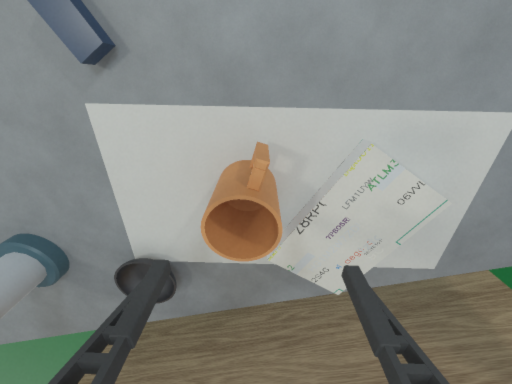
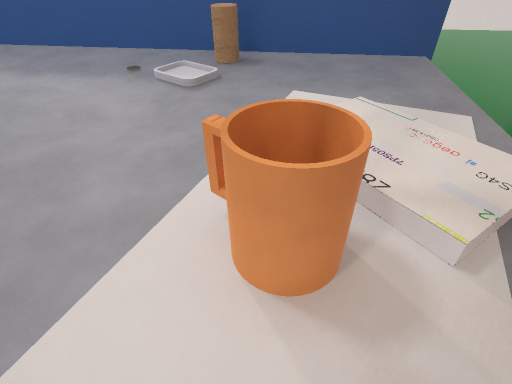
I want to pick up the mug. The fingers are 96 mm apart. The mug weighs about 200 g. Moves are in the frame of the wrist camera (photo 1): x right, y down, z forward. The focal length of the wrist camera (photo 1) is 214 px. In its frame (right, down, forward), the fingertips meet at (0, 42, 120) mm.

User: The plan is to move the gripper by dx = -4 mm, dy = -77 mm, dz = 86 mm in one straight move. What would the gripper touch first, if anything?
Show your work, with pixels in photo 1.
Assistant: Path of the gripper's tip: (256, 267) to (252, 156)
Height above the table: 153 mm to 41 mm
Nothing is in the way.
Answer: Nothing

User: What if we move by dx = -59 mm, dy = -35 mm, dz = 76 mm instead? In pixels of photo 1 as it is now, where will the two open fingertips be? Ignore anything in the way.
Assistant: (138, 198) and (243, 201)

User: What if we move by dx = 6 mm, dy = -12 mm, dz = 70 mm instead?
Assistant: (209, 224) and (317, 227)
